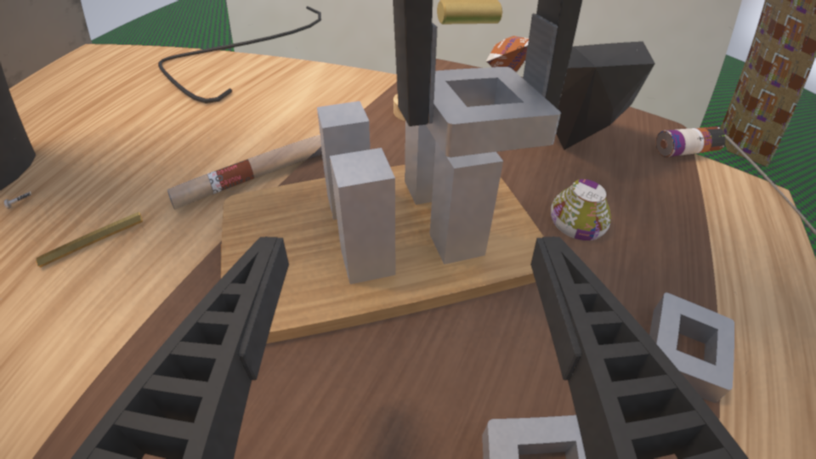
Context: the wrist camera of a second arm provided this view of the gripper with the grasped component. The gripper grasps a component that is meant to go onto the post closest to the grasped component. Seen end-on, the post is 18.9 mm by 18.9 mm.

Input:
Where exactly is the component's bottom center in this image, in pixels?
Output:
x=480, y=121
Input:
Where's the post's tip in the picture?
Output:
x=468, y=150
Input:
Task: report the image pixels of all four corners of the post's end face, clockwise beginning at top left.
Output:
x=435, y=140, x=481, y=134, x=503, y=161, x=454, y=168
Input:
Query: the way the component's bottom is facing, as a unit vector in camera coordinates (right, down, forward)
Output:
[-0.02, 0.73, 0.68]
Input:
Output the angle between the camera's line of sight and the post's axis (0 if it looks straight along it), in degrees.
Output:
58 degrees
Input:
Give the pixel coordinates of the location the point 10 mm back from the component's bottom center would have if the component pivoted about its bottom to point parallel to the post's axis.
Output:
x=483, y=95
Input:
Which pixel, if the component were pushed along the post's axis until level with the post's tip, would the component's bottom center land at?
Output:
x=475, y=157
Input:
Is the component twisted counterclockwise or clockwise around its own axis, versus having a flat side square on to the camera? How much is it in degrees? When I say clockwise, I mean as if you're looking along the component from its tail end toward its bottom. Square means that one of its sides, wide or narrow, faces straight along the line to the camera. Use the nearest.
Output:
Counterclockwise, 27 degrees
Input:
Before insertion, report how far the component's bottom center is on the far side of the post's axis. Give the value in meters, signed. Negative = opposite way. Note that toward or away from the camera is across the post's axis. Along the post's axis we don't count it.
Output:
-0.004
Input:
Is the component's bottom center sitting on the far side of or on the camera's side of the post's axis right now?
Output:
Camera's side
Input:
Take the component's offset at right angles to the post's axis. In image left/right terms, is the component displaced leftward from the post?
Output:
No
